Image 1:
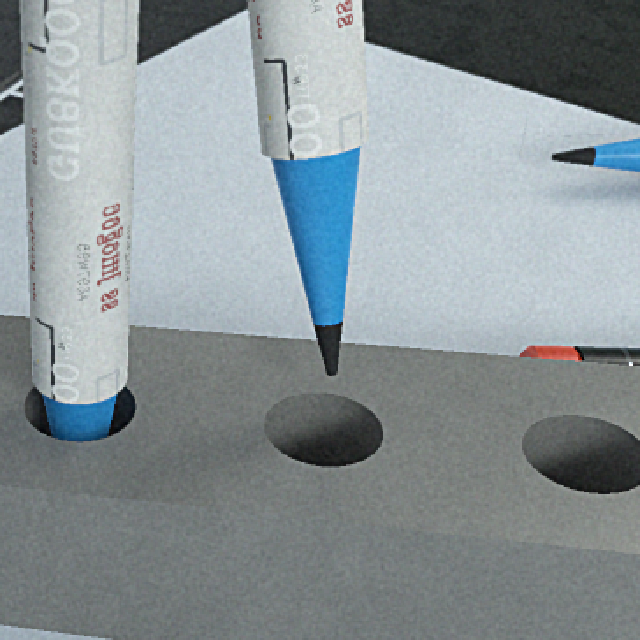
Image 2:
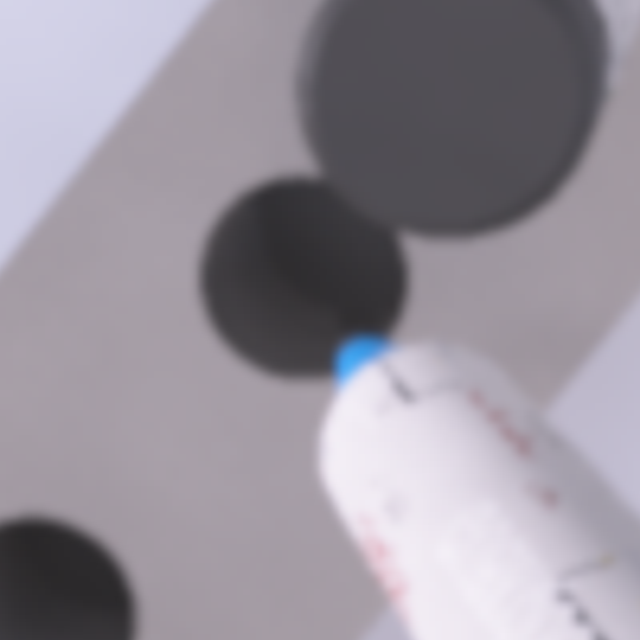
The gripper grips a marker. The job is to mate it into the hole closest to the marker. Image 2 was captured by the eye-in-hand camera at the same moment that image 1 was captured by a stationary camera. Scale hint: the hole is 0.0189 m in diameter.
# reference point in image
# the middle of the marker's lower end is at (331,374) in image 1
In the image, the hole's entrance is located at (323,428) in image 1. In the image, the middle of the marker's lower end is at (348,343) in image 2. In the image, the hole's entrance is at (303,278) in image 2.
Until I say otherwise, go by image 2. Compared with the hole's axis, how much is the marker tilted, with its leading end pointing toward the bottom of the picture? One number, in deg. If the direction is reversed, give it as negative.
0.3

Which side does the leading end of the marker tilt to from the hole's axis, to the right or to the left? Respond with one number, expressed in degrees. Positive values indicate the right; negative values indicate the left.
-17.2

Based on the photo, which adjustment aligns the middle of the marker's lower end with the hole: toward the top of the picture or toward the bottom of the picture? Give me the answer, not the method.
Up

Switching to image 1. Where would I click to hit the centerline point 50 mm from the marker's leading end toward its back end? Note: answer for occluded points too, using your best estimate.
(308,60)

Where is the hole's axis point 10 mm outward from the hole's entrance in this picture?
(331,379)

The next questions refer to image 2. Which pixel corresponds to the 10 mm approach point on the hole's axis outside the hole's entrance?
(285,301)

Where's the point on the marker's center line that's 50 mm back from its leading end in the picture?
(459,488)

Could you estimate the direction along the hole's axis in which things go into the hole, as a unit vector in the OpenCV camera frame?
[0.00, -0.10, 0.99]

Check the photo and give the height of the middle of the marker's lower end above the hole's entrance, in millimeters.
6.2 mm

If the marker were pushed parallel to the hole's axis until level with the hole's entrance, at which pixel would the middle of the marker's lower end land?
(358,328)

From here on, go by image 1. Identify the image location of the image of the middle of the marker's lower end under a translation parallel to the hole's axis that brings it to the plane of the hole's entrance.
(327,403)

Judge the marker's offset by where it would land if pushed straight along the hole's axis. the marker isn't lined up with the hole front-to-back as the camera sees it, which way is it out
back, away from the camera

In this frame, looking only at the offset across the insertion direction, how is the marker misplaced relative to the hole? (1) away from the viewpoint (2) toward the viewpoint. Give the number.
1
